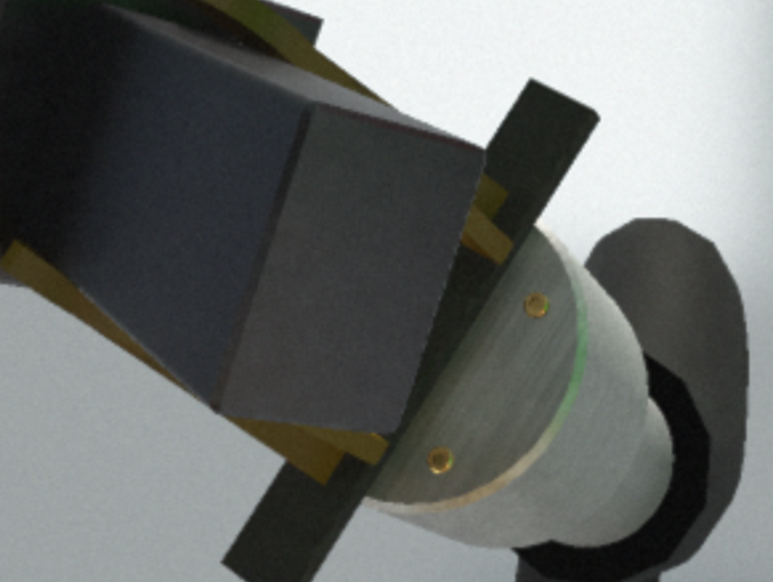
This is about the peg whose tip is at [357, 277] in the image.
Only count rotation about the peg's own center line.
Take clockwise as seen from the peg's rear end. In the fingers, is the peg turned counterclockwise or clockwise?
clockwise
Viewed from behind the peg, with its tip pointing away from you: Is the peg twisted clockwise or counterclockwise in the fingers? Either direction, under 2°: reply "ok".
clockwise
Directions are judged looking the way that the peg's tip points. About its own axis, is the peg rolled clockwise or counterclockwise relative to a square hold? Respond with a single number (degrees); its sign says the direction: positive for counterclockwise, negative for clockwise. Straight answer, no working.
-19
